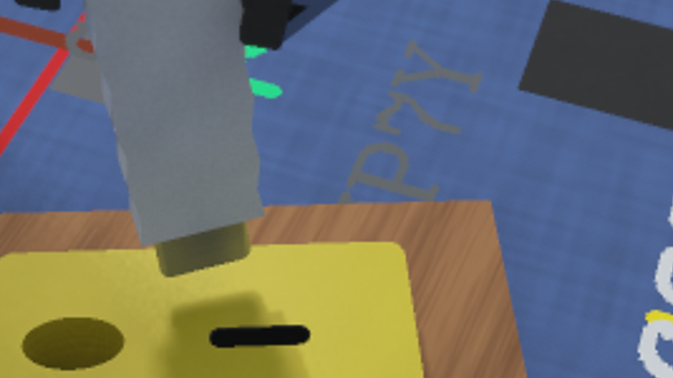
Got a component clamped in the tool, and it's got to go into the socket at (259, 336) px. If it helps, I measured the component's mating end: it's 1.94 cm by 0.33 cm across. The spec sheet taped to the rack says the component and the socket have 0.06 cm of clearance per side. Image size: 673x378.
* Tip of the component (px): (205, 262)
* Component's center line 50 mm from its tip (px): (173, 68)
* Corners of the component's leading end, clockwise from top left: (162, 267), (245, 246), (249, 257), (165, 278)
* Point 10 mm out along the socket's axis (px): (259, 306)
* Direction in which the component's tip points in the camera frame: [0.01, 0.51, 0.86]
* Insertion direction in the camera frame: [-0.05, 0.51, 0.86]
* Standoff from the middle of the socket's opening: 7 mm
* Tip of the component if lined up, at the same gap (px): (259, 314)
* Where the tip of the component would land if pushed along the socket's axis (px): (207, 284)
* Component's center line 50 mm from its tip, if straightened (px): (192, 70)

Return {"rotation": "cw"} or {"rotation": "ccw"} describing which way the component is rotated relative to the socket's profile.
{"rotation": "ccw"}

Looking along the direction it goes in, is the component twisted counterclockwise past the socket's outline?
Yes.

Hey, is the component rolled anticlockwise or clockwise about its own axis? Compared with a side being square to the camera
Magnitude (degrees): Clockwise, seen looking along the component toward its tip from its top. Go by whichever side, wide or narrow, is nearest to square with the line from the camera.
Anticlockwise, 7.5°

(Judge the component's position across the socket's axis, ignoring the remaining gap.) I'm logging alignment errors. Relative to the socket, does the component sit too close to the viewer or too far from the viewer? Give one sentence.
It sits too far from the viewer.

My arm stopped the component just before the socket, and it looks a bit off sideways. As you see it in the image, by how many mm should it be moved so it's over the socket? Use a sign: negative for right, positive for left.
-11 mm

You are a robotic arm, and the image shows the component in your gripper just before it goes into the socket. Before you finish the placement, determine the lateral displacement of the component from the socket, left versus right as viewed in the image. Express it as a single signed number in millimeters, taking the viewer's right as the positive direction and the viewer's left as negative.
-11 mm

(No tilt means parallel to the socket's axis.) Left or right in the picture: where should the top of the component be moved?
Right

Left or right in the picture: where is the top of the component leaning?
Left
